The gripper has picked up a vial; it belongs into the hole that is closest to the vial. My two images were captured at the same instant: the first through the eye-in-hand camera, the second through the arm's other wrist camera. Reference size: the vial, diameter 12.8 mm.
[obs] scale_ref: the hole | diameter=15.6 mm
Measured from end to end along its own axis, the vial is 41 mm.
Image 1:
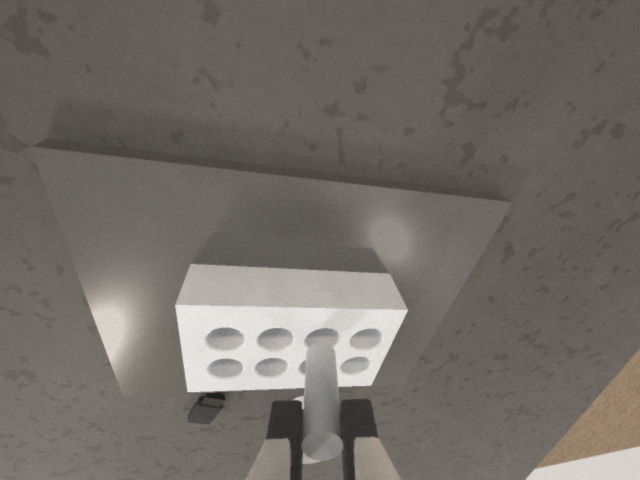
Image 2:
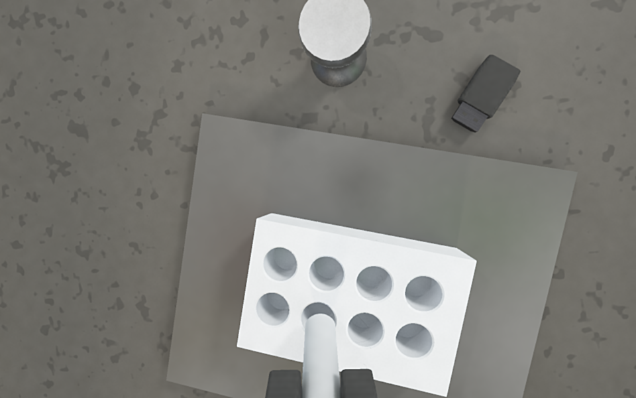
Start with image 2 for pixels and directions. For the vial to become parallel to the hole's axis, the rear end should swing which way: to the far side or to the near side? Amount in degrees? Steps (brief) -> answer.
If it were straight, the vial would be seen about 27° from end-on
It's seen about 41° from end-on
Its rear end leans 41 - 27 = 14° to the far side, so its tip points to the near side
So: 14° to the near side

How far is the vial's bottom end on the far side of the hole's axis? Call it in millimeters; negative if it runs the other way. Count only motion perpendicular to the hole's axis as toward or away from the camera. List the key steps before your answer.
Image 2: tip at [320, 324], hole at [317, 319]
Image 1: tip at [320, 353], hole at [322, 340]
Let g be the gap along the axis, d the offset away from image 2's camera, and s the offset to the right in image 2
s ≈ 1.5 mm
In image 2 it looks 1.6 mm out along the axis: 0.44 g + 0.9 d - 0.01 s = 1.6
In image 1 it looks 5.1 mm out along the axis: 0.81 g - 0.55 d - 0.2 s = 5.1
Solving: g = 5.9 mm, d = -1.1 mm
So: -1.1

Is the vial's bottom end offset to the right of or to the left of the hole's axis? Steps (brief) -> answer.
Tip at [320, 324], hole at [317, 319]
Gap along the axis ≈ 5.9 mm
Pushed straight in, it lands at [321, 318]
Its miss has a component of 3.3 px right
Scale that way ≈ 2.25 px/mm
Offset = 3.3 / 2.25 = 1.5 mm
So: Right

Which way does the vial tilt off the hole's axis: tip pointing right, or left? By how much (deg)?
10° left
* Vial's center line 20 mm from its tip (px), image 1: [321, 390]
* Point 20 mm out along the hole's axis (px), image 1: [329, 382]
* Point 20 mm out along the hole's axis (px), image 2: [311, 343]
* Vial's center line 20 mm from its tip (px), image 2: [320, 364]
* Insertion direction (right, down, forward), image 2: [0.12, -0.07, 0.99]
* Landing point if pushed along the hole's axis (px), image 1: [319, 341]

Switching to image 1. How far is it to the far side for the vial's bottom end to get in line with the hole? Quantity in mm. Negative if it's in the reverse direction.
-0.5

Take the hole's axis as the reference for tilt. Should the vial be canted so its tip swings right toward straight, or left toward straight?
Left
